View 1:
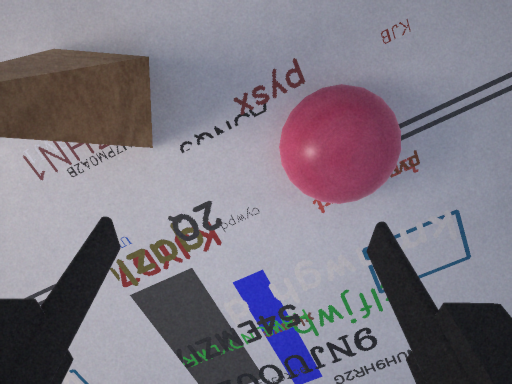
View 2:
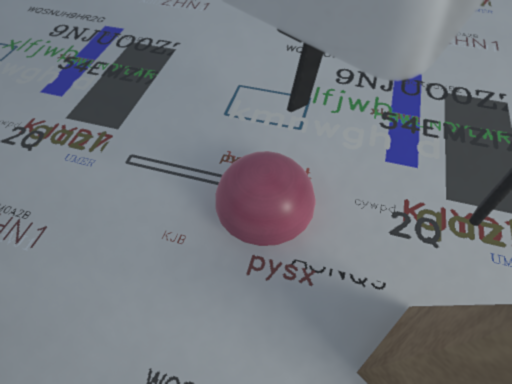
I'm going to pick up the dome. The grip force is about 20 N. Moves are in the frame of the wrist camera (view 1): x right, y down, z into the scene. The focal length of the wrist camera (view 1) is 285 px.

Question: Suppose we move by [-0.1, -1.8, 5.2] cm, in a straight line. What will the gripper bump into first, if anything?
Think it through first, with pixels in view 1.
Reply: Path of the gripper's tip: [245, 235] to [246, 187]
Height above the table: 6.7 cm to 1.1 cm
After 4.0 cm, a finger hits the dome at [346, 186].
Answer: The dome

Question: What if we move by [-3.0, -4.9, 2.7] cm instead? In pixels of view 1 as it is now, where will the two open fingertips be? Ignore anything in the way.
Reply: [78, 116] and [281, 122]

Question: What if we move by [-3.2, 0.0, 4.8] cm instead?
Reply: [100, 220] and [275, 223]
